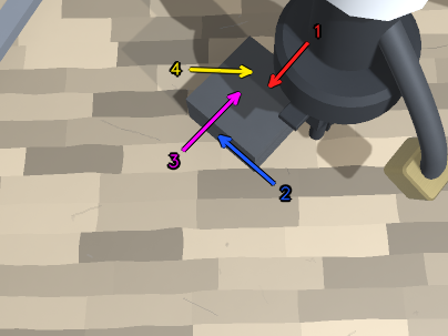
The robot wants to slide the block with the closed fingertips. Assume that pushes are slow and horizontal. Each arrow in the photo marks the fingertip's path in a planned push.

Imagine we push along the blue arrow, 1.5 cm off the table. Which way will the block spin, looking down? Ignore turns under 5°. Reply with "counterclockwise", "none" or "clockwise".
clockwise
